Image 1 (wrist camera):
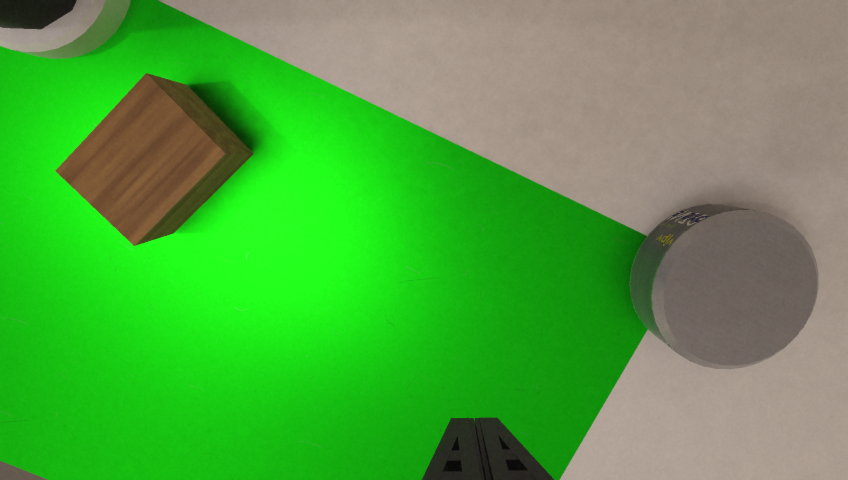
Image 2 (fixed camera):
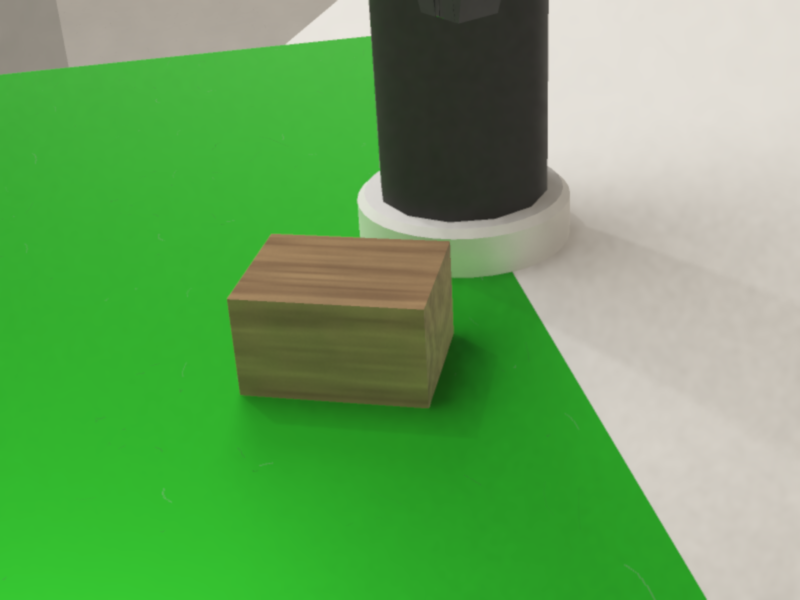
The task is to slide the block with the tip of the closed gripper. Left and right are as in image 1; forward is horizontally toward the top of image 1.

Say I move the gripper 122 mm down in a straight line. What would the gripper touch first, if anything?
Nothing
